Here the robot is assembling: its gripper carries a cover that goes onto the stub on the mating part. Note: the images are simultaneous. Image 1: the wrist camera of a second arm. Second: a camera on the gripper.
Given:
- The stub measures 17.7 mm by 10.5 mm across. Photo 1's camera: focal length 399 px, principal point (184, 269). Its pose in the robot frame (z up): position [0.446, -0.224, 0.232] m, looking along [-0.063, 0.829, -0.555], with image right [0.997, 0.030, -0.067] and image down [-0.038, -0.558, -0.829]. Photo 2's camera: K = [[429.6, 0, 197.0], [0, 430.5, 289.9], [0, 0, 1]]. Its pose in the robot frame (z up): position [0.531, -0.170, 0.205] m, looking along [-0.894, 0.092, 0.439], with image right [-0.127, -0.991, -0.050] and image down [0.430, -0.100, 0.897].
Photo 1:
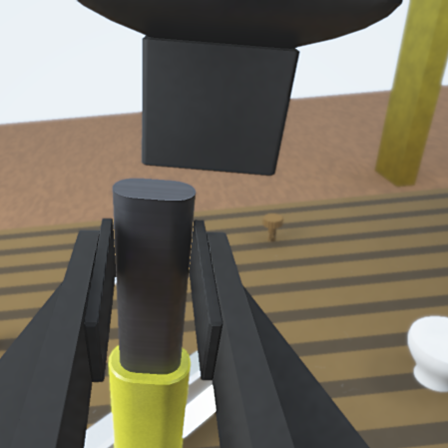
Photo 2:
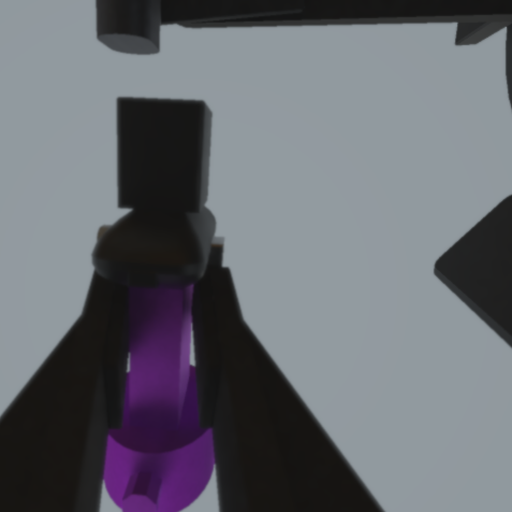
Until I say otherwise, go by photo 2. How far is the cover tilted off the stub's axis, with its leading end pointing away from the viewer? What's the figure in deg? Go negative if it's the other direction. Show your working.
If it were straight, the cover would be seen about 85° from end-on
It's seen about 85° from end-on
Its rear end leans 85 - 85 = 0°
Answer: 0

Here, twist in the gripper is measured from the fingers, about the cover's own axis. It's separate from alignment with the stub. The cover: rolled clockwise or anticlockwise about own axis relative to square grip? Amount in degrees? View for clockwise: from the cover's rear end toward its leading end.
10 deg anticlockwise

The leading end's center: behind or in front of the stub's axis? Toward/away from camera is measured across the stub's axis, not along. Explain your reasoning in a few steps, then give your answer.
Photo 2: leading end at (169, 104), stub at (129, 45)
Photo 1: leading end at (208, 156), stub at (154, 188)
Let g be the gap along the axis, d the offset away from photo 2's camera, and s the offset to the right in photo 2
s ≈ 7.7 mm
In photo 2 it looks 8.9 mm out along the axis: 0.98 g + 0.19 d - 0.01 s = 8.9
In photo 1 it looks 9.3 mm across the axis (right is positive): -0.95 d - 0.31 s = 9.3
Solving: g = 11.5 mm, d = -12.3 mm
Answer: In front

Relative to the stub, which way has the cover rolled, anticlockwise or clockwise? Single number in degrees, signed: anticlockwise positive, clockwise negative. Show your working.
Across its leading end, its midline runs from (130, 103) to (209, 106)
Matched to the stub, that would run from (131, 103) to (209, 106)
So it's rolled about 2° clockwise
Answer: -2
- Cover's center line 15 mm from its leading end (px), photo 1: (218, 60)
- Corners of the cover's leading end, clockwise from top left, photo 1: (151, 138), (266, 148), (275, 177), (140, 165)
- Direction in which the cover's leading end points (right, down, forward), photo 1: [-0.07, 0.82, 0.57]
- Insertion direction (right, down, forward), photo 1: [-0.07, 0.82, 0.57]
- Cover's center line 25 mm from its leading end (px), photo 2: (166, 239)
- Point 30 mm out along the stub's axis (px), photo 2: (130, 198)
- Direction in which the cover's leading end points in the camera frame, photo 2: [0.05, -0.95, -0.31]
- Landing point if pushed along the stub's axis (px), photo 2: (171, 33)
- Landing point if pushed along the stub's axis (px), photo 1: (202, 214)
